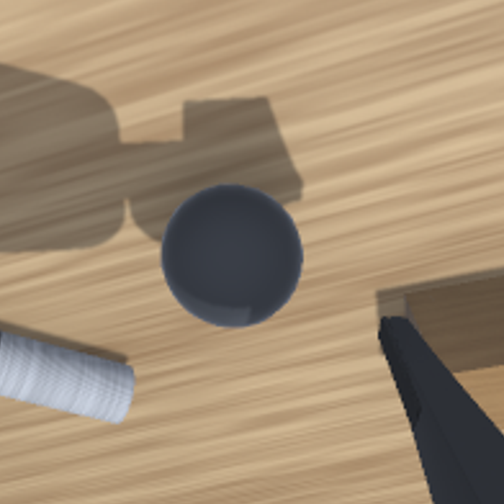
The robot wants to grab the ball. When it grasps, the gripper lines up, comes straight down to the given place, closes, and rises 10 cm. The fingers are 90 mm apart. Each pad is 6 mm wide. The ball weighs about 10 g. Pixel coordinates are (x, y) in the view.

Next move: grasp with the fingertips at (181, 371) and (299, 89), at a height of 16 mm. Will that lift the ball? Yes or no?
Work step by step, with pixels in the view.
Way in: clear.
The fingers overlap it by 16 mm from their tips.
Width at the pads: 31 mm
Once gripped, the pads press on it head-on.
Weight: about 10 g
Center of mass: (231, 254), 0 mm horizontally from the middle of where it's gripped
The pads can hold that.
Answer: Yes
